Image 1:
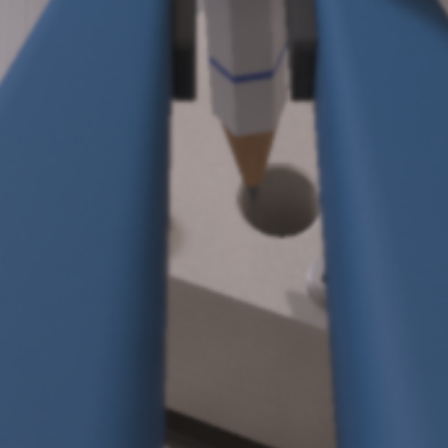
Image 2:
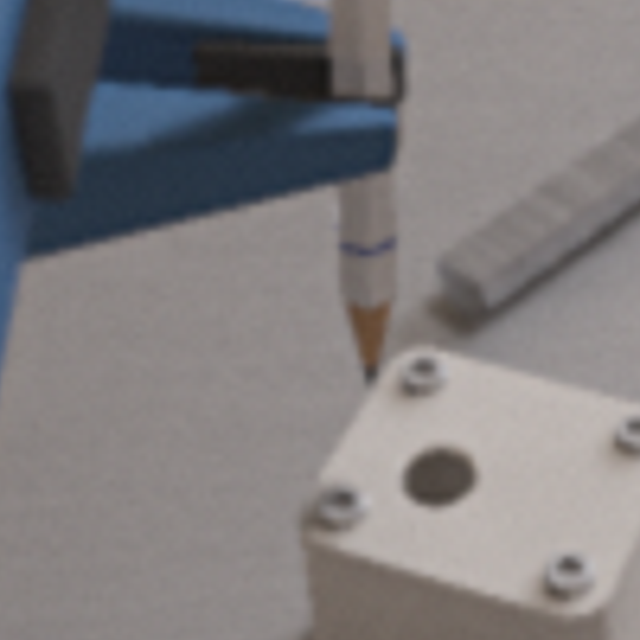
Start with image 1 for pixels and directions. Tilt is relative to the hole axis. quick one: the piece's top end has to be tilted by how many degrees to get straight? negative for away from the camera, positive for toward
+3°

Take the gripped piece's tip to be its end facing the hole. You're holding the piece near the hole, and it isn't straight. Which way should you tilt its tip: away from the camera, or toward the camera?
away

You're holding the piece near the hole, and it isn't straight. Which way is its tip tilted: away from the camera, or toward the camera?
toward

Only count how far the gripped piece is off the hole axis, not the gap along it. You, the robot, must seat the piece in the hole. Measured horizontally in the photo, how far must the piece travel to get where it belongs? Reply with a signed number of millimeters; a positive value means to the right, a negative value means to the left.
+3 mm

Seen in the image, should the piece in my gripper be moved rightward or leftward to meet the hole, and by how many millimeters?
Rightward, 3 mm

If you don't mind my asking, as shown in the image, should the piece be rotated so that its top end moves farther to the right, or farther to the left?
Its top end should move 3° farther to the right.

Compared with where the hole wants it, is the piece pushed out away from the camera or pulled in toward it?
Pulled in

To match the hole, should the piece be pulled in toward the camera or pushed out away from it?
Pushed out

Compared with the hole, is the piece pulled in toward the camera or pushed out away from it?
Pulled in
